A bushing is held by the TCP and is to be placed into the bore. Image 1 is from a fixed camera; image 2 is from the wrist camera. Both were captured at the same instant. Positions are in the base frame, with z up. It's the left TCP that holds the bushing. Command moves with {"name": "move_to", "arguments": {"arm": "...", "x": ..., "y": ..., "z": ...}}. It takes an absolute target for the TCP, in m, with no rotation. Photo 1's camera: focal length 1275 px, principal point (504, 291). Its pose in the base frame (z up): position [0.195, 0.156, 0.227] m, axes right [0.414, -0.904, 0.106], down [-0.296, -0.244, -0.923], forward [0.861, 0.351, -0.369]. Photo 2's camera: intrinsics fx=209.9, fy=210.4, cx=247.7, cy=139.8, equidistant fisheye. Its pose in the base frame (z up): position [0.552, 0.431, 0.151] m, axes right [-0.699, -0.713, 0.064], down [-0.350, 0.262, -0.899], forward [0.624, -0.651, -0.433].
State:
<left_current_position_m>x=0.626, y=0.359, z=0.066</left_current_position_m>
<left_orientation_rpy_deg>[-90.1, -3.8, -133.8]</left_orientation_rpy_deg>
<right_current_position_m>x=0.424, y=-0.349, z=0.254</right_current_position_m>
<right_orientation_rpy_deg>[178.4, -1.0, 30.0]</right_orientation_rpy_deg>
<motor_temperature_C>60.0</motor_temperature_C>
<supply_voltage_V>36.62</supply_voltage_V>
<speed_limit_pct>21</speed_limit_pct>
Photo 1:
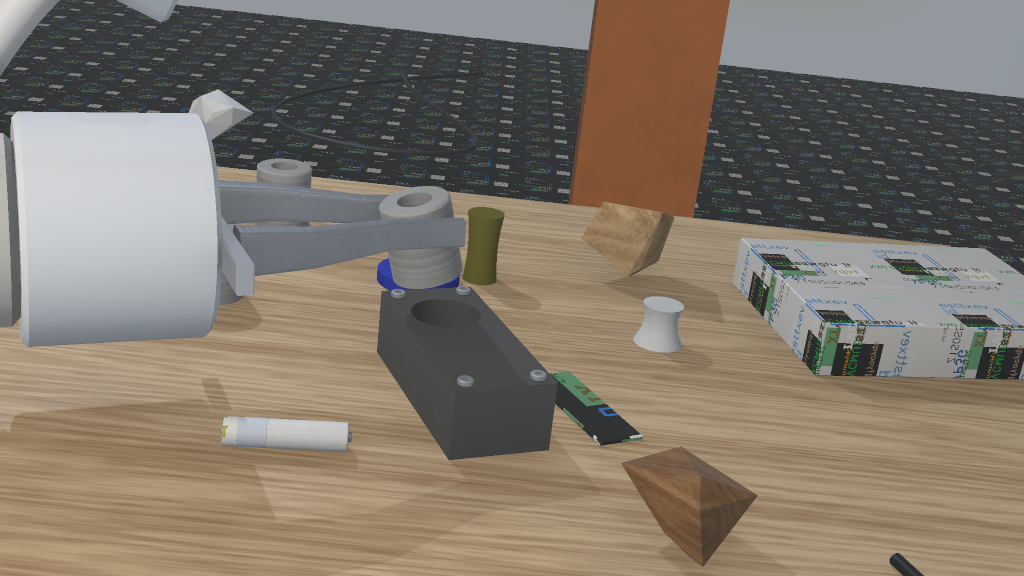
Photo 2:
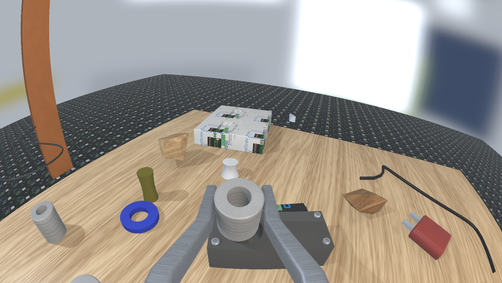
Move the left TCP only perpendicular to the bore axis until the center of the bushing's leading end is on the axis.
{"name": "move_to", "arguments": {"arm": "left", "x": 0.628, "y": 0.350, "z": 0.066}}
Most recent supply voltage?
36.62 V
